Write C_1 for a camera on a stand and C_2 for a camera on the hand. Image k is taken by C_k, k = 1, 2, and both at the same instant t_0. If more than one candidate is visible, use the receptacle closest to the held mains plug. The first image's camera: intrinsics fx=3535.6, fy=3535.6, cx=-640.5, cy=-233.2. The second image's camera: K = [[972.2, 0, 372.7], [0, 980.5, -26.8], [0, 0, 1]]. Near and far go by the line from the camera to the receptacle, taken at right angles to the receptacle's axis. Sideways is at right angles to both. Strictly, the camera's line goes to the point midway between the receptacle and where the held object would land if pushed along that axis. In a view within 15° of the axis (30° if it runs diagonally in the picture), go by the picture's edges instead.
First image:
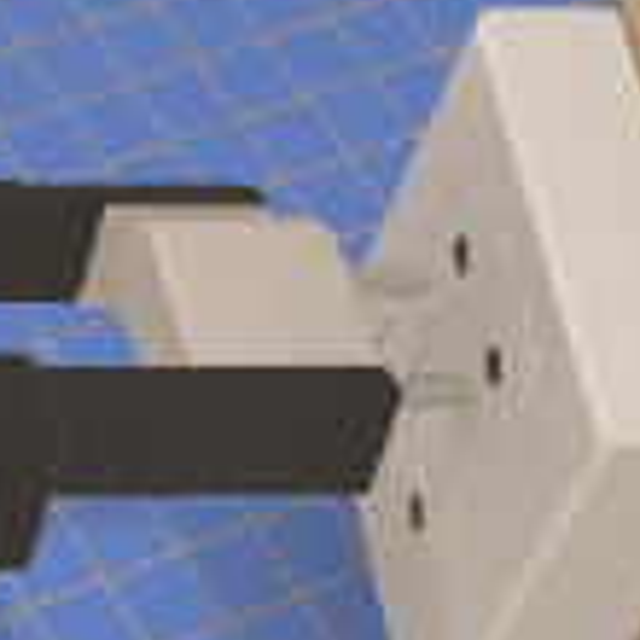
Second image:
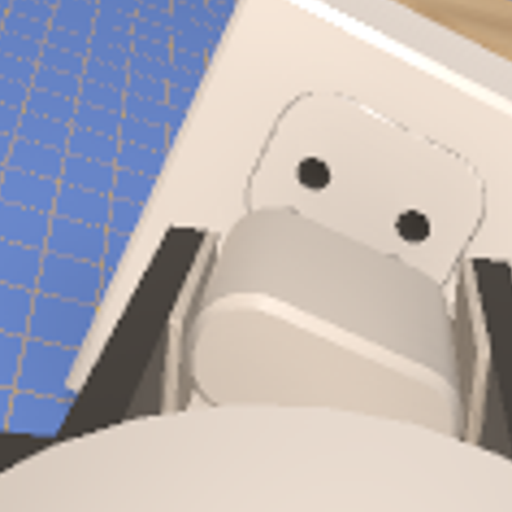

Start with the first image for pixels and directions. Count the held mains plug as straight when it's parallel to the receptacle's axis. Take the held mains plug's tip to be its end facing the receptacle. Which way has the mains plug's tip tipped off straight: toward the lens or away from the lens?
Away from the lens, by 11°.
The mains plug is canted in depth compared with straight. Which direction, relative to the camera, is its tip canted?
Away from the camera
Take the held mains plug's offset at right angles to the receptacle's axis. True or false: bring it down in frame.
False
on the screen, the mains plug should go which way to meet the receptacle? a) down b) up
b
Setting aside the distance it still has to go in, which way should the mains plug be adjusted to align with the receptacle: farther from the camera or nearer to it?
Nearer
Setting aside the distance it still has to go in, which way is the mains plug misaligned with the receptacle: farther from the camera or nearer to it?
Farther
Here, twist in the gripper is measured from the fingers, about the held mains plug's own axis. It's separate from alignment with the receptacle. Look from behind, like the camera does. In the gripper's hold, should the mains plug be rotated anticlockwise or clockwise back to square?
It should be rotated anticlockwise by 20 degrees.
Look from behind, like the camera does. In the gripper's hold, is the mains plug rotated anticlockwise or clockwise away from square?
It's rotated clockwise by 20 degrees.
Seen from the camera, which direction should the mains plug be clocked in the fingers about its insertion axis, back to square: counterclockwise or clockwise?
counterclockwise
